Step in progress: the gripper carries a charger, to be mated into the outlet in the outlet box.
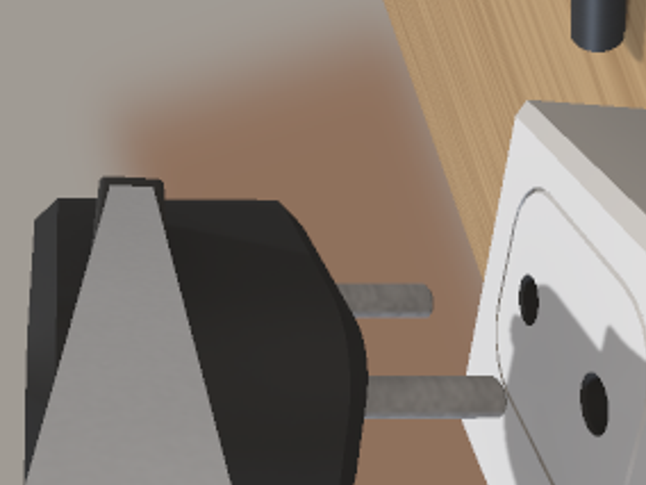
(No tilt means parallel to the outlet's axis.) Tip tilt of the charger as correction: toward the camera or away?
As correction, the tip should be tilted 8° toward the camera.
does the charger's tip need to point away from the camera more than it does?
no
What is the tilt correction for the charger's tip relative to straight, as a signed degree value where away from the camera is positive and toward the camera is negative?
-8°
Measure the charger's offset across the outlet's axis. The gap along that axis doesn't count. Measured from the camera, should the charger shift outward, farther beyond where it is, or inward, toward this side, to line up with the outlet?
Inward
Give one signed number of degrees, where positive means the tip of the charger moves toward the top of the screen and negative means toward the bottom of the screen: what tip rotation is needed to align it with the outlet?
-5
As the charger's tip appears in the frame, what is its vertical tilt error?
Tip tilted up
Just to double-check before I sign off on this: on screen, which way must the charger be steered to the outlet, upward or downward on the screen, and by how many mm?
Upward, 0.8 mm
